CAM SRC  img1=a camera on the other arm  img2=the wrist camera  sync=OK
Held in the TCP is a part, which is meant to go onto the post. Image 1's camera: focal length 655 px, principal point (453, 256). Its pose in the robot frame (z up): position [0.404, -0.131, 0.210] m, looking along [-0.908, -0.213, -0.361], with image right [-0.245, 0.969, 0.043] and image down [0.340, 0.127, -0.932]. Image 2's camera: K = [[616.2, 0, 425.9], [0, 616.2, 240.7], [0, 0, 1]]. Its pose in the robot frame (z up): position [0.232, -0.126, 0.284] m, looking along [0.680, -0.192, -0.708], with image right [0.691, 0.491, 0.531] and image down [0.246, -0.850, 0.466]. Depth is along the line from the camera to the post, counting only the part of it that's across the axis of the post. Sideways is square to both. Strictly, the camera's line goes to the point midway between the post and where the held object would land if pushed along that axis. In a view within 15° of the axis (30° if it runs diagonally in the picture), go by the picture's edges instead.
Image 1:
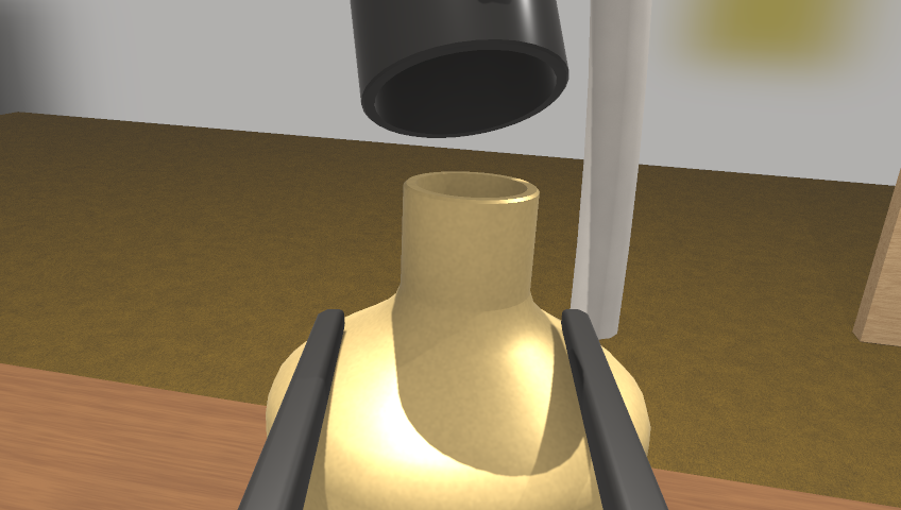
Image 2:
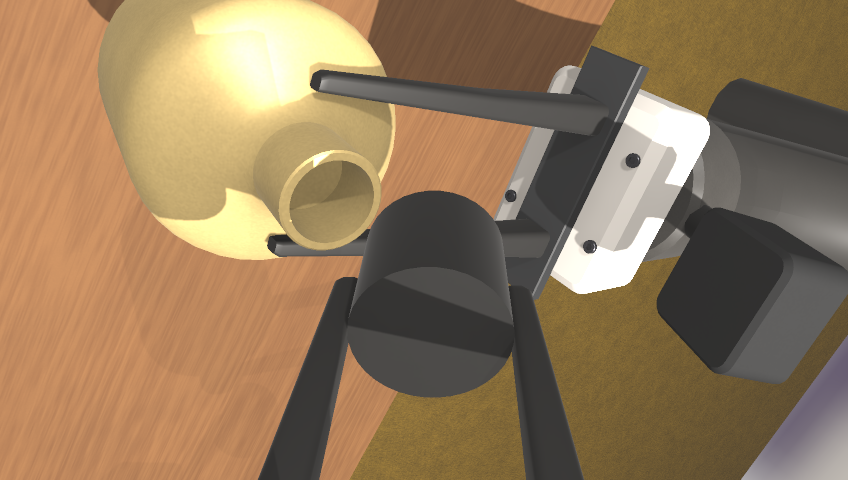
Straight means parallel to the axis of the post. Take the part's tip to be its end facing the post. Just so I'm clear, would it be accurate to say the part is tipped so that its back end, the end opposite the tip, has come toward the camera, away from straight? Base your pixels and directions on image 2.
Yes

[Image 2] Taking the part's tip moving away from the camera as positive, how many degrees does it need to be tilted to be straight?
-21°

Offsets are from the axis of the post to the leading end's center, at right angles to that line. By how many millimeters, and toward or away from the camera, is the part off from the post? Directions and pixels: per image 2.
15 mm away from the camera.

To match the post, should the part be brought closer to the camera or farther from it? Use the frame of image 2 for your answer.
Closer

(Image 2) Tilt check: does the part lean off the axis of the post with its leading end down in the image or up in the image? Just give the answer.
up

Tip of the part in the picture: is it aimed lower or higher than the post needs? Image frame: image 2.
higher
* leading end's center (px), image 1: (465, 97)
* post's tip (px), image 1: (471, 184)
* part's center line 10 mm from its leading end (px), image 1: (455, 29)
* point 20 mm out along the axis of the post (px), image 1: (479, 57)
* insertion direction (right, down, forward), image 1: [-0.05, 0.95, 0.32]
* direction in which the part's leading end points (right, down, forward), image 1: [0.13, 0.97, -0.20]
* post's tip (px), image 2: (333, 202)
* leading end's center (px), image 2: (434, 251)
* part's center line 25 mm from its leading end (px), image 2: (430, 330)
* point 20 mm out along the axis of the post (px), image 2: (376, 248)
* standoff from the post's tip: 15 mm
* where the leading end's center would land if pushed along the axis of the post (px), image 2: (399, 218)
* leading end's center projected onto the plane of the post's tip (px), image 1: (459, 209)

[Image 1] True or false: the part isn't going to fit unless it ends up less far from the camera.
False

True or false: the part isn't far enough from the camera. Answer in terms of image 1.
True
